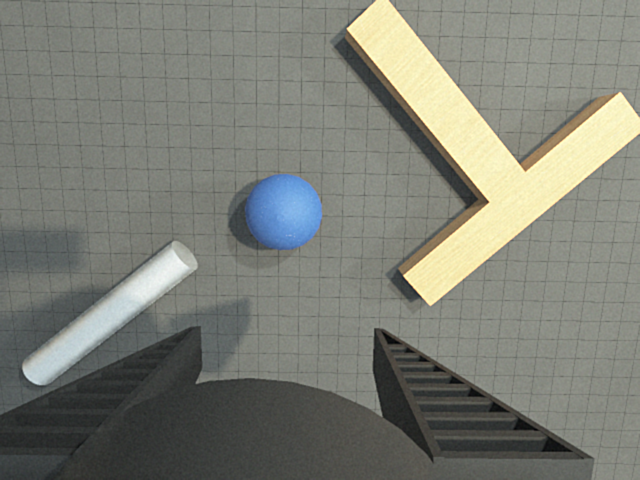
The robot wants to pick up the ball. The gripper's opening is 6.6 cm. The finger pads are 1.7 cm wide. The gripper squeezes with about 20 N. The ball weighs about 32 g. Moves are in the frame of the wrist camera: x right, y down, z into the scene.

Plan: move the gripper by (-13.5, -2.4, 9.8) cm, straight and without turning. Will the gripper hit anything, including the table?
No

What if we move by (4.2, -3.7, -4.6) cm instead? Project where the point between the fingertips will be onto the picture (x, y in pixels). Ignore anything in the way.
(425, 255)

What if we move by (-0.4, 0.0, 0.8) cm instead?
(278, 342)

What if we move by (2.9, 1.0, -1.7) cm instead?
(366, 390)

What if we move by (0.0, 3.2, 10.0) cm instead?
(299, 358)
